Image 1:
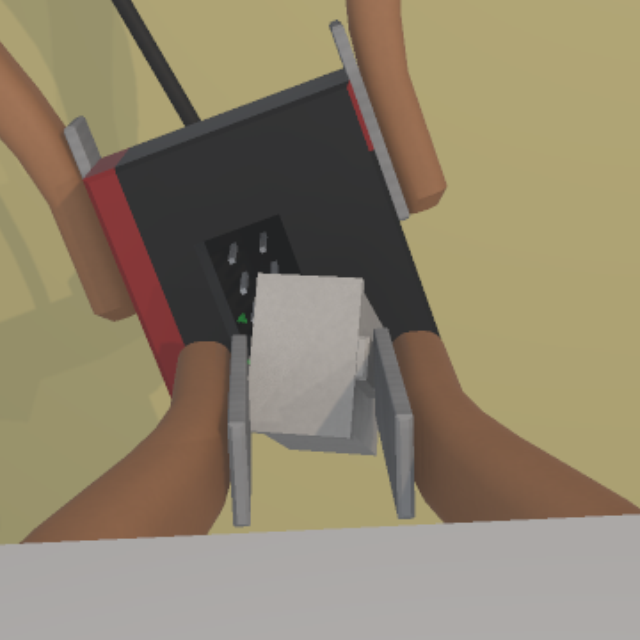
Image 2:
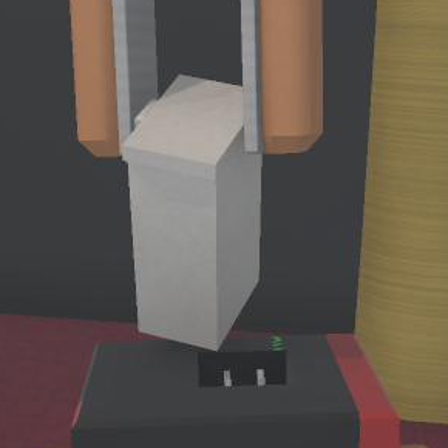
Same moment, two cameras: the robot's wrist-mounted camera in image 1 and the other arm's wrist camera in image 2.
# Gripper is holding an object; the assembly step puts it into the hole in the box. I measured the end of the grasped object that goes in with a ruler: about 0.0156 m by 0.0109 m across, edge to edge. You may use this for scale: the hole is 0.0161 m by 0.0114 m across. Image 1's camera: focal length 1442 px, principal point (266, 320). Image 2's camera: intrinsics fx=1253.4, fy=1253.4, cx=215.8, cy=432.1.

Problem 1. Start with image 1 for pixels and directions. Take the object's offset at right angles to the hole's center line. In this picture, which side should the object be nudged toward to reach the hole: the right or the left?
It should be nudged toward the left.

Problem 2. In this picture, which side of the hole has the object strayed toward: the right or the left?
It has strayed toward the right.

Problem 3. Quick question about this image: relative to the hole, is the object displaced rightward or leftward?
It's displaced rightward.

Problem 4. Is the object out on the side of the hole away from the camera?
Yes

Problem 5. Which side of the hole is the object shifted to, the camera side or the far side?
The far side, 12.5 mm.

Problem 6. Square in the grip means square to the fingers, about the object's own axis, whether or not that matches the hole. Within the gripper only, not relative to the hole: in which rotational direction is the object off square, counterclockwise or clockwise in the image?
Clockwise

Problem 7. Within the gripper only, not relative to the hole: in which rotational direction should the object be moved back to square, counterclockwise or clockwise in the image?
Counterclockwise

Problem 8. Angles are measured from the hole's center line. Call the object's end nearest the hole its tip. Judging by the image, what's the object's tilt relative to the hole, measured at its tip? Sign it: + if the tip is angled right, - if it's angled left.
9°

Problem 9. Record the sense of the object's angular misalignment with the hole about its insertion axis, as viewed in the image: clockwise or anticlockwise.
clockwise

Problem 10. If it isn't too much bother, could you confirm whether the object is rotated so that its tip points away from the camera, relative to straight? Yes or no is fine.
Yes
